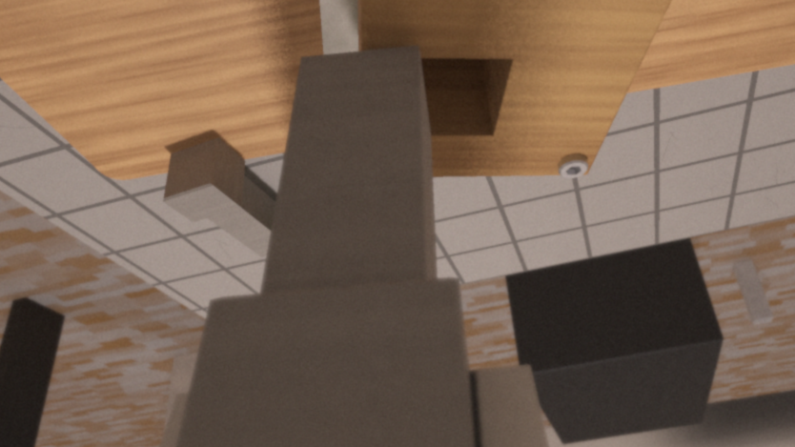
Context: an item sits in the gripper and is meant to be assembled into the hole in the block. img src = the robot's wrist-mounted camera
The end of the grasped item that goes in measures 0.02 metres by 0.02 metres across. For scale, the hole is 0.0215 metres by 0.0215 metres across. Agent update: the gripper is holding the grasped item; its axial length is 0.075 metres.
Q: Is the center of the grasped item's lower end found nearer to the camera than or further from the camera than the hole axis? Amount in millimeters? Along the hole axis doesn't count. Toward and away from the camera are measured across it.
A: Nearer, 5.1 mm
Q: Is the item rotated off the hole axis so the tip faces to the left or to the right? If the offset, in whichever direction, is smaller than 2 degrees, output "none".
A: Right
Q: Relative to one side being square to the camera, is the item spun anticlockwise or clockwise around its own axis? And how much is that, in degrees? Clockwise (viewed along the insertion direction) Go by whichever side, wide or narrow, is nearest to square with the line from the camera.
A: Anticlockwise, 12 degrees
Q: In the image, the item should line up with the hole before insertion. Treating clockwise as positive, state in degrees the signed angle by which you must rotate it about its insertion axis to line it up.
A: +10°
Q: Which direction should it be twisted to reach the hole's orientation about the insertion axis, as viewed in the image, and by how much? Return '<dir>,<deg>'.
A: clockwise,10
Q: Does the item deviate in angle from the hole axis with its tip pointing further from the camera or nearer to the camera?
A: Further
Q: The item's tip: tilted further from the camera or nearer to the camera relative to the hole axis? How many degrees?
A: Further, 10 degrees
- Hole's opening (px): (447, 99)
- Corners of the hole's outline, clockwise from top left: (393, 57), (513, 58), (493, 135), (389, 136)
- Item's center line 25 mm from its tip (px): (364, 196)
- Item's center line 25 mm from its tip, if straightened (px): (374, 212)
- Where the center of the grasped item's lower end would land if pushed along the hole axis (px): (369, 86)
